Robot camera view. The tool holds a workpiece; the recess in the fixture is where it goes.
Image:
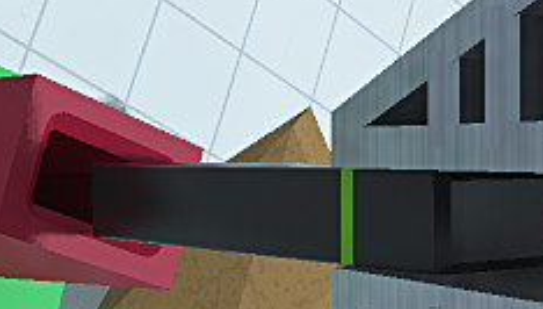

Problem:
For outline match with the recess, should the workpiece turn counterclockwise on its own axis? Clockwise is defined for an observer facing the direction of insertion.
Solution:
No

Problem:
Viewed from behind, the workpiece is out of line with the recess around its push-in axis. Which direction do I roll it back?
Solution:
Clockwise

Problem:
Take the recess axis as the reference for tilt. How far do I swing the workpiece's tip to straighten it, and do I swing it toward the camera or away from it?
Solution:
10°, toward the camera

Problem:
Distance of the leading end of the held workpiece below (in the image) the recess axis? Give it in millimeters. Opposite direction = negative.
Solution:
1.4

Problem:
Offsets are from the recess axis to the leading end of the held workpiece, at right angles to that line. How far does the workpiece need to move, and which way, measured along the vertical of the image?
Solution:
1.4 mm toward the top

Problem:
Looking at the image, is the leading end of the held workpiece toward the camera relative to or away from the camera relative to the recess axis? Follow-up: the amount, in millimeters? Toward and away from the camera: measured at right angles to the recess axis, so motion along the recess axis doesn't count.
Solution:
Away, 3.5 mm

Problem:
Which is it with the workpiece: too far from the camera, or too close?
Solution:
Too far from the camera, 3.5 mm.

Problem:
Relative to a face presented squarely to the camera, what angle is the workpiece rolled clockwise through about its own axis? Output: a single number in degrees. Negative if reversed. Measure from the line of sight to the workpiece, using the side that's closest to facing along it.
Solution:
-5
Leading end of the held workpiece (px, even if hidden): (150, 198)
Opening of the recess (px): (107, 186)
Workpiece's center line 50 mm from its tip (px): (445, 215)
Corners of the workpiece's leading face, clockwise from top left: (92, 168), (204, 166), (204, 226), (92, 232)
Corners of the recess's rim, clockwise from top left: (60, 126), (168, 172), (150, 242), (39, 202)
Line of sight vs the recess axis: 37 deg
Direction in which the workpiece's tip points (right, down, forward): [-0.64, -0.01, 0.77]
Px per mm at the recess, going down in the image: 8.7
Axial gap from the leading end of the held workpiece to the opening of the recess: 3.4 mm
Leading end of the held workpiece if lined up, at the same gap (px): (125, 186)
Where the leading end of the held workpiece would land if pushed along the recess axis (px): (131, 198)
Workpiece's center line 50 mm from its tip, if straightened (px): (509, 197)
